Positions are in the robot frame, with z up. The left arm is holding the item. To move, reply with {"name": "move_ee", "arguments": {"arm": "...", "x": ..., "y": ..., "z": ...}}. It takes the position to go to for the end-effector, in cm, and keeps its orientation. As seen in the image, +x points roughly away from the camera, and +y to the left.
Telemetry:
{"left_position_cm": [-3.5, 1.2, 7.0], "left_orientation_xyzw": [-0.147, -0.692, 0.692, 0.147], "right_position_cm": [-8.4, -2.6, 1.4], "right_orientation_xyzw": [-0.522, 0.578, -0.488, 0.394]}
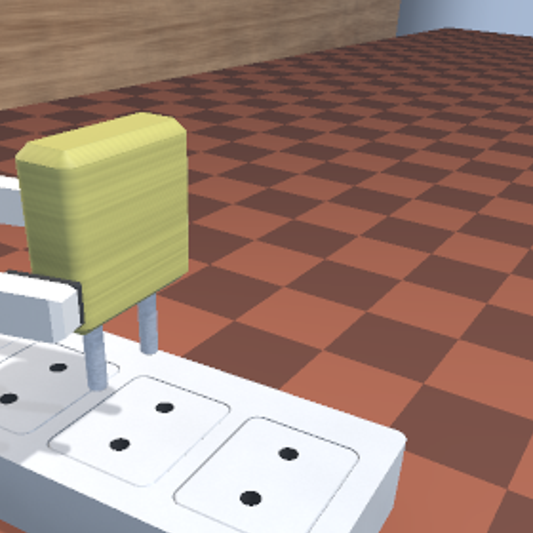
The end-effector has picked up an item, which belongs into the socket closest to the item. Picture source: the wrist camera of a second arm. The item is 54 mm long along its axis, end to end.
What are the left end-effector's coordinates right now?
[-3.5, 1.2, 7.0]
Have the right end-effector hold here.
{"name": "move_ee", "arguments": {"arm": "right", "x": -8.4, "y": -2.6, "z": 1.4}}
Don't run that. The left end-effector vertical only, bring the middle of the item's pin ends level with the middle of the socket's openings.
{"name": "move_ee", "arguments": {"arm": "left", "x": -3.5, "y": 1.2, "z": 4.9}}
